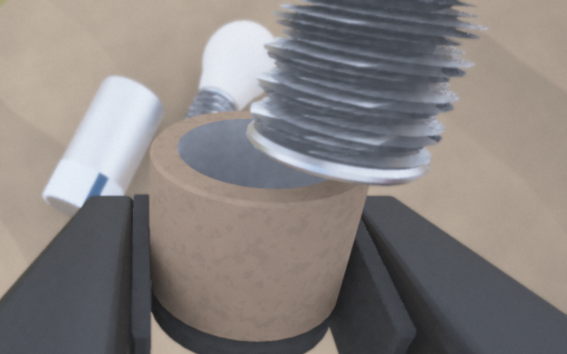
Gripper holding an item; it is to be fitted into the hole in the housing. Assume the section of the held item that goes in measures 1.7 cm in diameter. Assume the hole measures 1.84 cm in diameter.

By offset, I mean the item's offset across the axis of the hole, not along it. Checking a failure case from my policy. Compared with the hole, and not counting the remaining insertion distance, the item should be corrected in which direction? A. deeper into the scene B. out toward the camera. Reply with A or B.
A

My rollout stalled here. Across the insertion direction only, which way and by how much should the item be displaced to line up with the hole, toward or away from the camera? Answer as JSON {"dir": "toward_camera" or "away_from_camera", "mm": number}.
{"dir": "away_from_camera", "mm": 8.0}

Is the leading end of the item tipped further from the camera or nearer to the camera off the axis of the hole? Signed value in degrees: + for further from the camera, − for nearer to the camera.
-7

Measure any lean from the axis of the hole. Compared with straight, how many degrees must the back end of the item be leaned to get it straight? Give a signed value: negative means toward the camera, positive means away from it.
-7°

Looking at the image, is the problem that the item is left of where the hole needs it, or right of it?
It's right of it.

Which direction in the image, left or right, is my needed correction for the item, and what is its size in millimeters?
Left, 7.2 mm

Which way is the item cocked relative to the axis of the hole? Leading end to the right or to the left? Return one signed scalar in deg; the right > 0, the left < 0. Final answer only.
-5
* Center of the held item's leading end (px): [331, 152]
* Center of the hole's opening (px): [259, 149]
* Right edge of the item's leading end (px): [417, 170]
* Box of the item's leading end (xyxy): [250, 126, 418, 185]
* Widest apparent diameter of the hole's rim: 167 px
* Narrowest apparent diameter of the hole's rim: 69 px
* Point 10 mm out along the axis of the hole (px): [271, 57]
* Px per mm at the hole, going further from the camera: 3.8
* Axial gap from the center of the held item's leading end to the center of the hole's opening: 0.0041 m
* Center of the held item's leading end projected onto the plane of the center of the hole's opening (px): [322, 191]
